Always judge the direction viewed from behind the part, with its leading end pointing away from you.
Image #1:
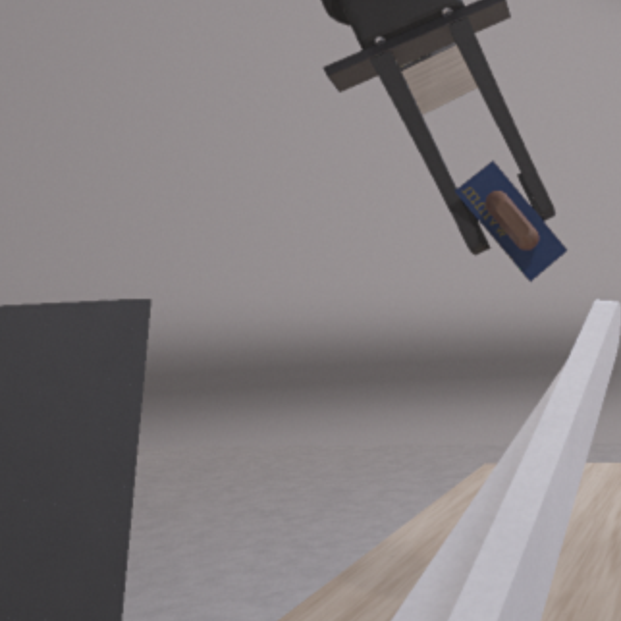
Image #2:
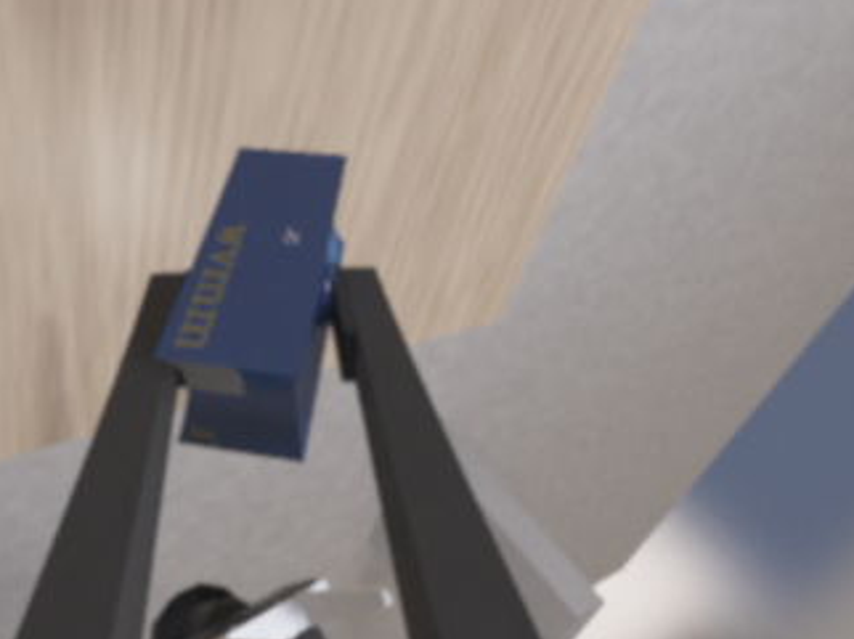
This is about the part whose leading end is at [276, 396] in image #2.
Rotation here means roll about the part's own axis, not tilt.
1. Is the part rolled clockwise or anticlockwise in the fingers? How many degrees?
Clockwise, 13°
